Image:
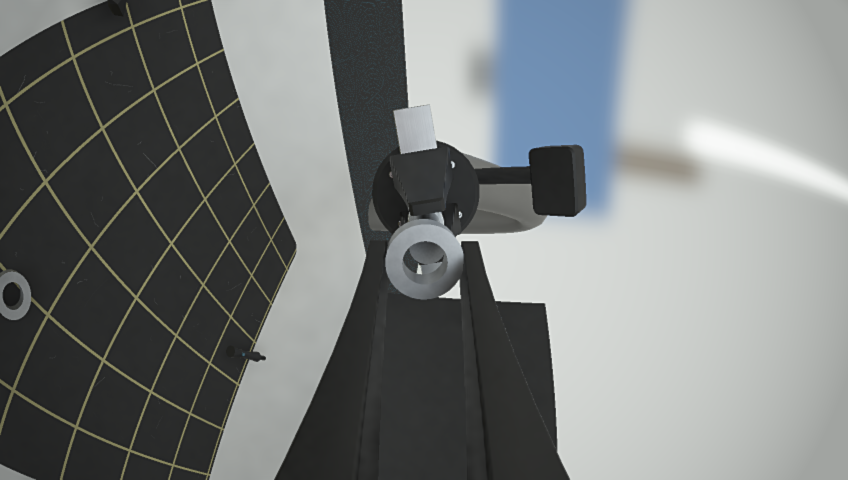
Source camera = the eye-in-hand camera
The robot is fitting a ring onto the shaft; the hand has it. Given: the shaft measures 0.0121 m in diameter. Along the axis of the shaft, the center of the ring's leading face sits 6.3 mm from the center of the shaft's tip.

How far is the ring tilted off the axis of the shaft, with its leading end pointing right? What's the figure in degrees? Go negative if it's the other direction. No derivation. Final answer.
-3

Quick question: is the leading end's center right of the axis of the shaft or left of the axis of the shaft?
Left

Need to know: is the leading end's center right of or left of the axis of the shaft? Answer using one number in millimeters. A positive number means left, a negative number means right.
2

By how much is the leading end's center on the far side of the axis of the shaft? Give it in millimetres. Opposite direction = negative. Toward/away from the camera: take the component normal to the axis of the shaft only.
0

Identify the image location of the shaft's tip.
[427, 246]

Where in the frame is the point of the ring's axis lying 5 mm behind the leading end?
[424, 259]

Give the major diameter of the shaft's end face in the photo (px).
37 px

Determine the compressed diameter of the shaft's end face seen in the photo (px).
35 px

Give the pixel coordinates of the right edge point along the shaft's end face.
[445, 245]

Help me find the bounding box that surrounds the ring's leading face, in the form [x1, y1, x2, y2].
[386, 218, 459, 288]

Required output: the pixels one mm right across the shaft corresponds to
3.0

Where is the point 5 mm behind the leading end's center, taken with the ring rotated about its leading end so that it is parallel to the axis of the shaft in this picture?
[423, 260]

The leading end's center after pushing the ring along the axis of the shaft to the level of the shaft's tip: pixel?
[422, 248]

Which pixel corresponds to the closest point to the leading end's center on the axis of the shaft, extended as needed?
[428, 253]

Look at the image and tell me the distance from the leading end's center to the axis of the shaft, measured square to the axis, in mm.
2 mm
